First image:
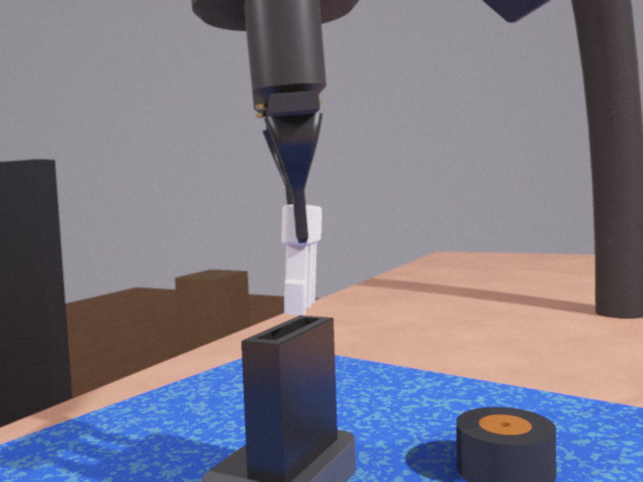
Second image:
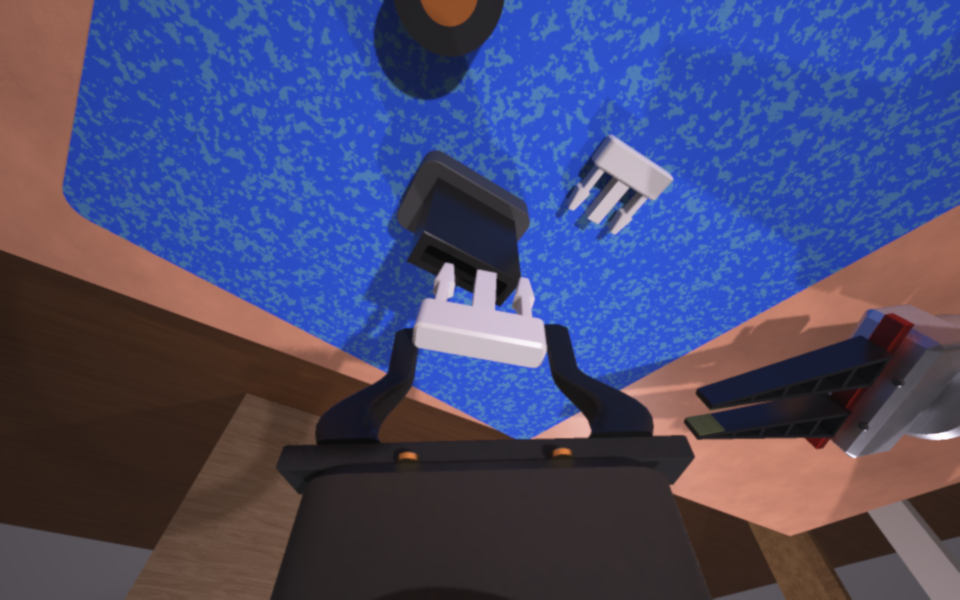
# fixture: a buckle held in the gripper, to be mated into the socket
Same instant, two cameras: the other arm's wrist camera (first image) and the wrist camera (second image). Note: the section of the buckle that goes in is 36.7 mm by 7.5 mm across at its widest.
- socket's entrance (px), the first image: [290, 327]
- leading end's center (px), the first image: [300, 307]
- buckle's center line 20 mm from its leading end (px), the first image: [302, 256]
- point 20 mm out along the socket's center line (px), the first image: [288, 278]
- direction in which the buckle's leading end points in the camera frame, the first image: [-0.03, 1.00, 0.04]
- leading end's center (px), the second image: [485, 278]
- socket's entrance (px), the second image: [465, 272]
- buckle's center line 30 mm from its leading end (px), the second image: [480, 328]
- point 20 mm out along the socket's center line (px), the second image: [462, 303]
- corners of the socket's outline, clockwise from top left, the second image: [428, 243], [508, 284], [497, 298], [419, 259]
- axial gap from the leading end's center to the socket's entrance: 9.8 mm
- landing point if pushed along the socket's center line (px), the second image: [485, 264]
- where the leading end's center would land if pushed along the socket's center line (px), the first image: [301, 332]
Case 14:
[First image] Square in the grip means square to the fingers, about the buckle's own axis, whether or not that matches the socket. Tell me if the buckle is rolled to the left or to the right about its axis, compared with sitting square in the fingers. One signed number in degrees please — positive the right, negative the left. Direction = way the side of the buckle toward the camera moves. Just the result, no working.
-12
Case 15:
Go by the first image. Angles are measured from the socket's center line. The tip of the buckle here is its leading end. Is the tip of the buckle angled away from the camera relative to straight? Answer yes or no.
no
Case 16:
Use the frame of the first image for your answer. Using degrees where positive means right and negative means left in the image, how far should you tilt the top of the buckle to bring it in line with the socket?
-4°
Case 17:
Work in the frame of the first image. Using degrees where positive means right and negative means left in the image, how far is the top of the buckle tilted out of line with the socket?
4°
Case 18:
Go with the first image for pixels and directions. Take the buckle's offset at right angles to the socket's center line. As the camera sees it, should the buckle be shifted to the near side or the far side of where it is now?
the far side
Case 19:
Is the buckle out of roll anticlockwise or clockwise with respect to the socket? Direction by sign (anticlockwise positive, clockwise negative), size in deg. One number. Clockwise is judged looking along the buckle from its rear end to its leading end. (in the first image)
21
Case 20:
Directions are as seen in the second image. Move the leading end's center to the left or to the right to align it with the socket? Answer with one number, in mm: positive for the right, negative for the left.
-8.2
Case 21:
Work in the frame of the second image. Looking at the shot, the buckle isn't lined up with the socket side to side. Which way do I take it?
Left
